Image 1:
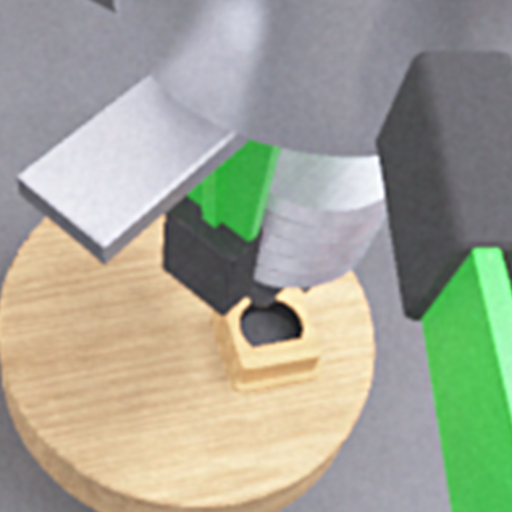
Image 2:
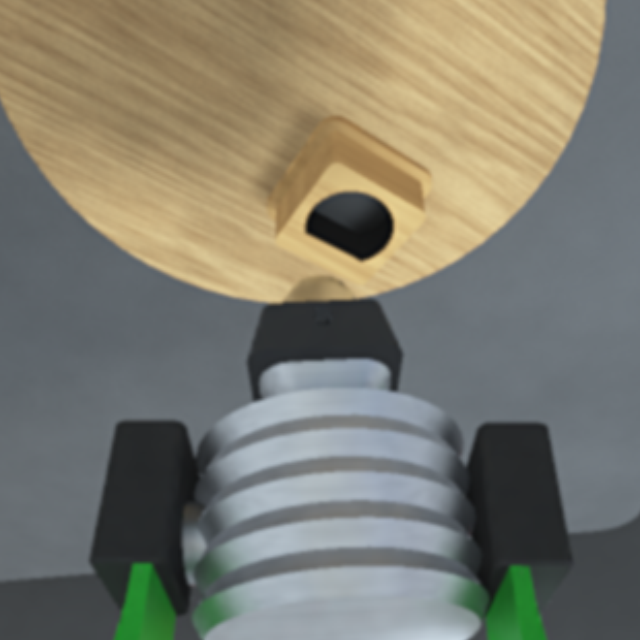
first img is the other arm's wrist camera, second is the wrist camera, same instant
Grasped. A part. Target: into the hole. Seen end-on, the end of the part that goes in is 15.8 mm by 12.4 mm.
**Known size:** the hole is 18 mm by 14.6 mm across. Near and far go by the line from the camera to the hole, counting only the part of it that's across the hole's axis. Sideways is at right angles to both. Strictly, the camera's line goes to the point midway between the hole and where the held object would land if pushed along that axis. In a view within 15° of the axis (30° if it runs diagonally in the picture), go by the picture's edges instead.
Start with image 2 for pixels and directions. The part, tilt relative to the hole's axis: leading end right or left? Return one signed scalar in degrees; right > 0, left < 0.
-2
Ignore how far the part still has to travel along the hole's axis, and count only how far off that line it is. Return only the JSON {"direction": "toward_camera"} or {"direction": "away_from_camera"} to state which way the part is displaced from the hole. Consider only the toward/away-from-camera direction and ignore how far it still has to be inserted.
{"direction": "toward_camera"}
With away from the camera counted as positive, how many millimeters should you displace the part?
6 mm
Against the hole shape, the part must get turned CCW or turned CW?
CW
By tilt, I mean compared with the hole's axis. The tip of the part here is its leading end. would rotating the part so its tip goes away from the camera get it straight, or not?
yes
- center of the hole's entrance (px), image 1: (271, 325)
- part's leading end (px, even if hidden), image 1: (252, 282)
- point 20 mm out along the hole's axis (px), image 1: (283, 288)
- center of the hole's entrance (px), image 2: (349, 229)
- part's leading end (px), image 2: (319, 295)
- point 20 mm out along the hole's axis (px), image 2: (352, 303)
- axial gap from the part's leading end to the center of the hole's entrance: 24 mm
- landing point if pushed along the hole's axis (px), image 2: (317, 204)
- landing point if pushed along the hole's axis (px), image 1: (240, 326)
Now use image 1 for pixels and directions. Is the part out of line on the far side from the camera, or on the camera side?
On the camera side, 3 mm.
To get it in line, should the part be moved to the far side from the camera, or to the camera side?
To the far side from the camera, 3 mm.
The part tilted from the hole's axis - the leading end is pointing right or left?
left
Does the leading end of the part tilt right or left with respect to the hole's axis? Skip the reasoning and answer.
left
